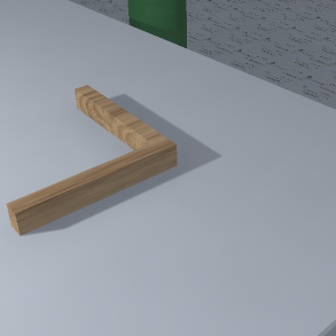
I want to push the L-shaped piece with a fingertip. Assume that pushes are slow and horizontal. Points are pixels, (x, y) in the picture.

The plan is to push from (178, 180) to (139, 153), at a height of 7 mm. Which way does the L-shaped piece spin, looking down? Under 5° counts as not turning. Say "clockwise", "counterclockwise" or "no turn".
counterclockwise
